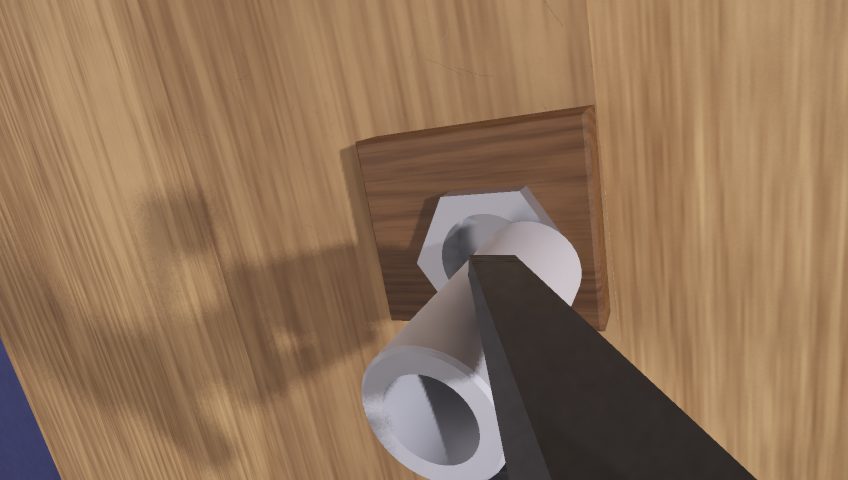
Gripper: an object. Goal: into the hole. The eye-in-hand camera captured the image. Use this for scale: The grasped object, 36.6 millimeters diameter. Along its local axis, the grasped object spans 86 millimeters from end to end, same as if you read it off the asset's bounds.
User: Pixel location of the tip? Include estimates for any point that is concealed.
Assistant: (529, 269)
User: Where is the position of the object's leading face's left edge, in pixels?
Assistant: (481, 260)
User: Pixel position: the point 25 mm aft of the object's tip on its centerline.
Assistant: (509, 299)
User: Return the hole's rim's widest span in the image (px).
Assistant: 101
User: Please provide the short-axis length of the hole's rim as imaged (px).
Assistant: 88
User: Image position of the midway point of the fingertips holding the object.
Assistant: (487, 338)
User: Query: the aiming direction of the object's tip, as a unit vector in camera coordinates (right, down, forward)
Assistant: [0.43, -0.34, 0.83]
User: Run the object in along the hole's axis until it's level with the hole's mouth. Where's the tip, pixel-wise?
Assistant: (530, 268)
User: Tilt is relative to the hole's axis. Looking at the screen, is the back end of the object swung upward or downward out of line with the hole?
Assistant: downward
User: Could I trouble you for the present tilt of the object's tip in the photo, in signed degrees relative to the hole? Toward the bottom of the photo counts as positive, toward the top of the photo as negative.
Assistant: -2°
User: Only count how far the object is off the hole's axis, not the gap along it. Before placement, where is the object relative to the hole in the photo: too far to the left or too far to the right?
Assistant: It's too far to the right.
